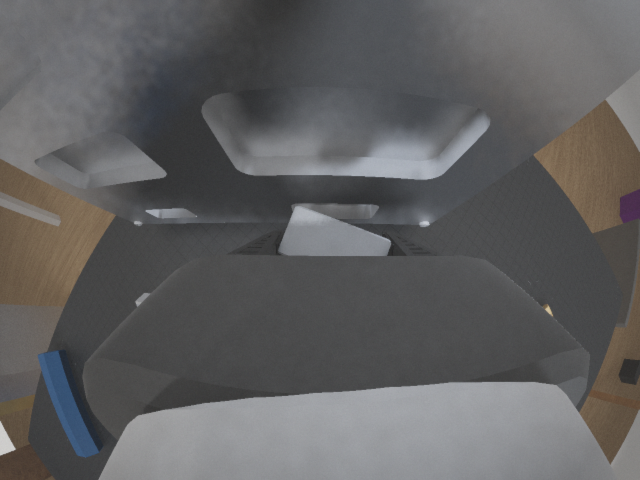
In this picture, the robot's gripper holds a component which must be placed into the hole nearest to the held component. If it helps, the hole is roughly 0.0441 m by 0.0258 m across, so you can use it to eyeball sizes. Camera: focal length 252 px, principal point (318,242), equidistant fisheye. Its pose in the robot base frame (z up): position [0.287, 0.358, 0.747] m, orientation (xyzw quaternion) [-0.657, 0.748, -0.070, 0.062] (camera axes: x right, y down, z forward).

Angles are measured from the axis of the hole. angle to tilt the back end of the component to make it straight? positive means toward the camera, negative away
+5.6°
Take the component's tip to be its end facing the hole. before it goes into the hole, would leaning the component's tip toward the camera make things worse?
yes
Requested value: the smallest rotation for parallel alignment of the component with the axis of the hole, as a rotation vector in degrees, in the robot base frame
[1, 7, 20]
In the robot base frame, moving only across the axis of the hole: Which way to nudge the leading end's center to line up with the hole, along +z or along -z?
-z
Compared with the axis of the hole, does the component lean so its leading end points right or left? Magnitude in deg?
20.9 deg right
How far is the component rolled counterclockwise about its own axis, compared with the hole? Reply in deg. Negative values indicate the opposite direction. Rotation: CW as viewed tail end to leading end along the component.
1.2
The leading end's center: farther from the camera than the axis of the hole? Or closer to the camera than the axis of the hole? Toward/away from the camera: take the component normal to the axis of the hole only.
closer
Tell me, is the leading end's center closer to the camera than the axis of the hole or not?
yes
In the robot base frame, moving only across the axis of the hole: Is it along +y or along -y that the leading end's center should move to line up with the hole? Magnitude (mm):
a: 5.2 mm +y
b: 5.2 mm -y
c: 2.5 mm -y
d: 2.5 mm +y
d
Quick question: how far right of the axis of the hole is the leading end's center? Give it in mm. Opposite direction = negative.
3.9
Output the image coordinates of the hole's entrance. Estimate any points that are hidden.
(334,211)
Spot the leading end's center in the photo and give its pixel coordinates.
(342,226)
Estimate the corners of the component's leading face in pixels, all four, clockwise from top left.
(296,204), (392,240), (380,244), (302,215)
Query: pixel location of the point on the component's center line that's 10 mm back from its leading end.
(334,247)
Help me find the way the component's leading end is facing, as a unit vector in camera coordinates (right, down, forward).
[0.36, -0.93, 0.06]
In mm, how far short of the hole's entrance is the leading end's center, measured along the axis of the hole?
12.6 mm
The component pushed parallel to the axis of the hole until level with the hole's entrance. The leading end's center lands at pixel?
(342,199)
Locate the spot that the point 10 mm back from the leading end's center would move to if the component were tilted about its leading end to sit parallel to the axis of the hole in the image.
(342,248)
